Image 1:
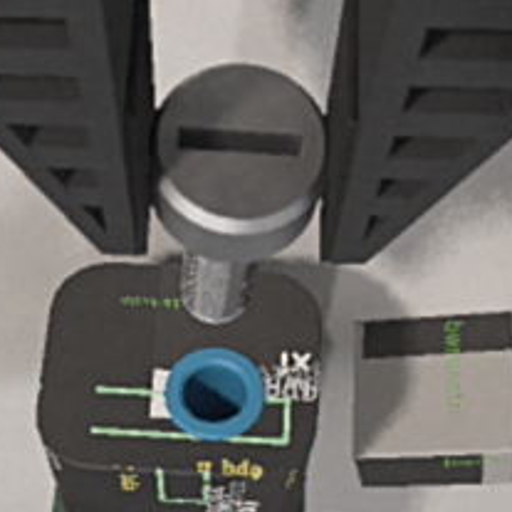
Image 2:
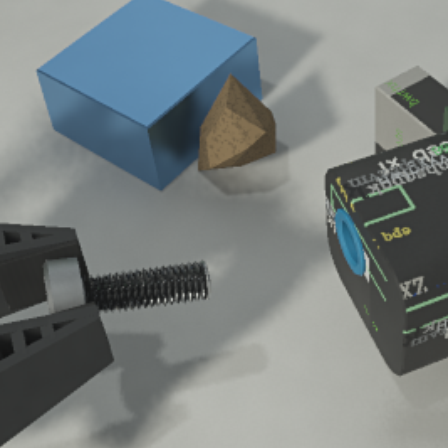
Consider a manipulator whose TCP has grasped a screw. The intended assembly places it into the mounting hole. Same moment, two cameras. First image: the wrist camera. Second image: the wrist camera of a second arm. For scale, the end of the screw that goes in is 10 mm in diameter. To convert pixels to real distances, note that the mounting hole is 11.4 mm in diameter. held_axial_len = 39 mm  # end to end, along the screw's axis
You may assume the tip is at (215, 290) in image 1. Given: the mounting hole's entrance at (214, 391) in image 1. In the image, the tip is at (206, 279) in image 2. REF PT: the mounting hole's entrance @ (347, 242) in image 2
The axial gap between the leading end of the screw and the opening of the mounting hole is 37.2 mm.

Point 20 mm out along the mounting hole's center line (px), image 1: (216, 331)
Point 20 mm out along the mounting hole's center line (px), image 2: (274, 267)
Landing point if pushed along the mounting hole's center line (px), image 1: (212, 411)
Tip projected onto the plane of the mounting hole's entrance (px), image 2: (348, 233)
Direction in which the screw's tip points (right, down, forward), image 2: [0.95, -0.09, 0.31]
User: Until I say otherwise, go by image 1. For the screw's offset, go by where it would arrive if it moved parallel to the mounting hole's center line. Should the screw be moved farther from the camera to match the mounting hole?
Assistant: Yes
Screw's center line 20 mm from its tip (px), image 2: (125, 290)
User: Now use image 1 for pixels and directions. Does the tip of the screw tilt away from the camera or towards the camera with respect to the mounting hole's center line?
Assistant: Away
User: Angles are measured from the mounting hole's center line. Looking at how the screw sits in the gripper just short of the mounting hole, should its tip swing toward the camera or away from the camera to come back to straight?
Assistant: Its tip should swing 11° toward the camera.
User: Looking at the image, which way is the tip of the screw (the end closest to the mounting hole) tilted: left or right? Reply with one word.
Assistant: left
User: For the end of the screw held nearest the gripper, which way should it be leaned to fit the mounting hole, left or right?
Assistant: left
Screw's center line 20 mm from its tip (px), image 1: (226, 225)
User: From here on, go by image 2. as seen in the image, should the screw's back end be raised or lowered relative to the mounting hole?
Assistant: it should be lowered.
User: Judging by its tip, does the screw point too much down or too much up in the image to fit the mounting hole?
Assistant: down
